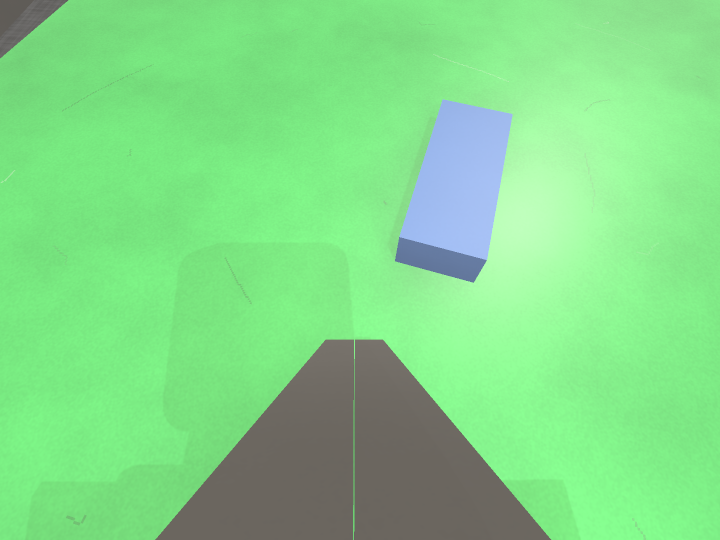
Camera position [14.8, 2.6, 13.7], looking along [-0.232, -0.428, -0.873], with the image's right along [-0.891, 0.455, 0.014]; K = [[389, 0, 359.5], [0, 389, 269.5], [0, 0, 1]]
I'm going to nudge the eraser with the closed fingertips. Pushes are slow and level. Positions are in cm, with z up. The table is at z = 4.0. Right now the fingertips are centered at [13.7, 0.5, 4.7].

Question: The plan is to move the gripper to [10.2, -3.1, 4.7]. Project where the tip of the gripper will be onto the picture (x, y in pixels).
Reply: [405, 207]

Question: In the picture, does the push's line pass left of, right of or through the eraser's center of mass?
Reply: Left of it

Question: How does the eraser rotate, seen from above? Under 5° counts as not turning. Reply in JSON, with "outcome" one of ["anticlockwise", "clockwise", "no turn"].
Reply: {"outcome": "clockwise"}

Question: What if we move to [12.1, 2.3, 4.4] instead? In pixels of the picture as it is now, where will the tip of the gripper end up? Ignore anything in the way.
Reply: [454, 410]

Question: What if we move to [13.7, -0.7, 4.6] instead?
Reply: [333, 327]

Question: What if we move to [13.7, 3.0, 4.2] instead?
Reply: [406, 477]

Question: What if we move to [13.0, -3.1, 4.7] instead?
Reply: [318, 243]
